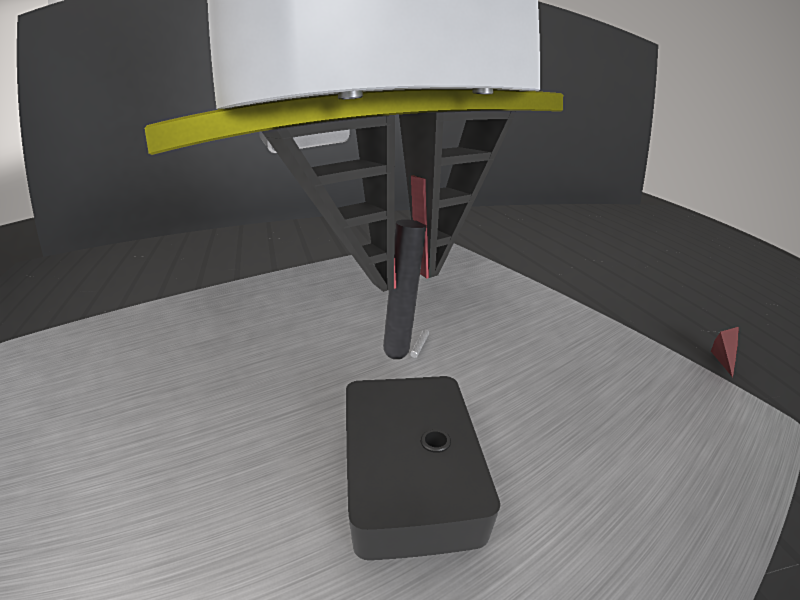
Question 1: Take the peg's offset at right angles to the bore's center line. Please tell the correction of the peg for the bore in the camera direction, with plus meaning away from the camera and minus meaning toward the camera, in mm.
+8.1 mm
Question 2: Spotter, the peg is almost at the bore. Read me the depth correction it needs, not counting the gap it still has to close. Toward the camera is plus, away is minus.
-8.1 mm
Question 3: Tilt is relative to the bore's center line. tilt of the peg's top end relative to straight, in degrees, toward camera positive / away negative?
-1.5°
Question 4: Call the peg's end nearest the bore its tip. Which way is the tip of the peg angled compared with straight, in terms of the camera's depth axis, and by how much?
Toward the camera, 1.5°
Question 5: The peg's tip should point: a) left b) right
b
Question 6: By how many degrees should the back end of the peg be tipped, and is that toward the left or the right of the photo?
4.7°, toward the left.
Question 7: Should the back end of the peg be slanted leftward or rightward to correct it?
It should be slanted leftward.
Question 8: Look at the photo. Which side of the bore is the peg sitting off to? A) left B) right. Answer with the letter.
A
